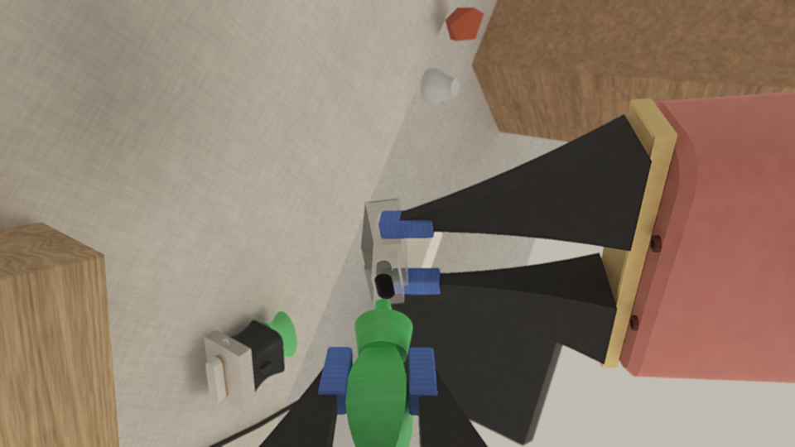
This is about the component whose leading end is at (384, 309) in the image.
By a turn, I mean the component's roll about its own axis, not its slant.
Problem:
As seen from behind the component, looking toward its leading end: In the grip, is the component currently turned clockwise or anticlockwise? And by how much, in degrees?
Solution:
8 degrees anticlockwise

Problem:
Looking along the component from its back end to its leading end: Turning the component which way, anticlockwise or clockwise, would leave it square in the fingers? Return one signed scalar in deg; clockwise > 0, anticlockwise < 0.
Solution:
8

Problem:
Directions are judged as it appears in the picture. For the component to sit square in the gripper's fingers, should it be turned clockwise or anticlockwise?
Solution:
Clockwise
